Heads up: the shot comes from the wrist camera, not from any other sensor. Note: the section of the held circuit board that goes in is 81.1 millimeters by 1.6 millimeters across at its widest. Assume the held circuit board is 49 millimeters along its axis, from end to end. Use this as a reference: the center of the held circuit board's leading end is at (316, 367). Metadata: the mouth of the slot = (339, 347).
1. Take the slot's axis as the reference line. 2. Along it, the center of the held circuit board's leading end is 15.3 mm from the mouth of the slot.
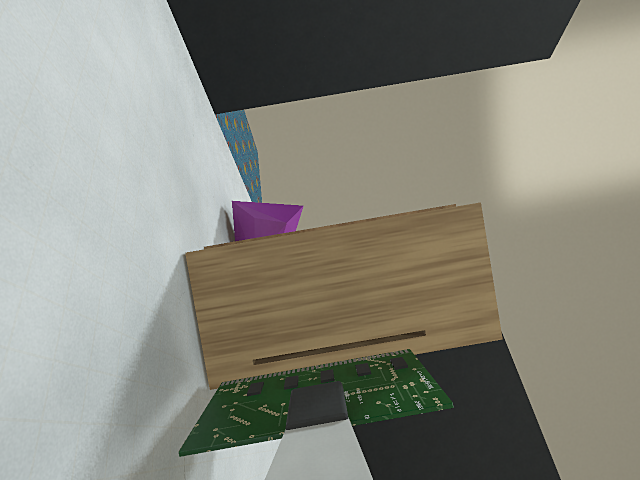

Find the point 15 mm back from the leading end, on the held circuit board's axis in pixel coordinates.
(316, 381)
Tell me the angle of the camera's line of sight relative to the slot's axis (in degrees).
18.3°
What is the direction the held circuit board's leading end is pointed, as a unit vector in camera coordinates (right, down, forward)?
[-0.01, -0.02, 1.00]
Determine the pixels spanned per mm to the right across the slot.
2.1
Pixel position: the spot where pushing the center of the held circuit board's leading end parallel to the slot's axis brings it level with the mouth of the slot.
(316, 354)
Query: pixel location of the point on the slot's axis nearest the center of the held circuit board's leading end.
(341, 359)
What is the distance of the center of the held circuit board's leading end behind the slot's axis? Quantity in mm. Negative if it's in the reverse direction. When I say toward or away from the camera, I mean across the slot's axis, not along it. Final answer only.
2.3
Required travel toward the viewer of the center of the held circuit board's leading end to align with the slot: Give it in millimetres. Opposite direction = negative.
2.3
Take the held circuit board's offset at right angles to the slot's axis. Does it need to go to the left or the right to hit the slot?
right
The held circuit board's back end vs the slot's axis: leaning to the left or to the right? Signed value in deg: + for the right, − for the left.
0.0
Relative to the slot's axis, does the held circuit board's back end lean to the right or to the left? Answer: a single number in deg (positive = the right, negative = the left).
0.0
